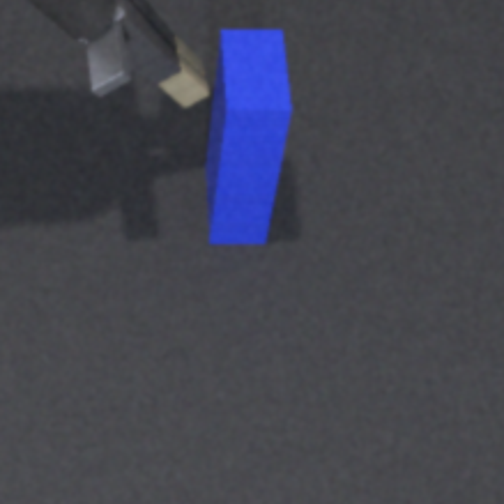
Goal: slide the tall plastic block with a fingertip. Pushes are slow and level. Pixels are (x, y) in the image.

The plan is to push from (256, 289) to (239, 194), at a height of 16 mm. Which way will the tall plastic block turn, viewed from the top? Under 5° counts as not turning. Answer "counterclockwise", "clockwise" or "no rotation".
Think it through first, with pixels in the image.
In the image, it goes mostly up.
The center of mass is at (244, 142). Projected to the push's height, it's at (237, 185).
The push's line passes through the center of mass.
Pushing up, through the center of mass, slides it with almost no turn.
Answer: no rotation
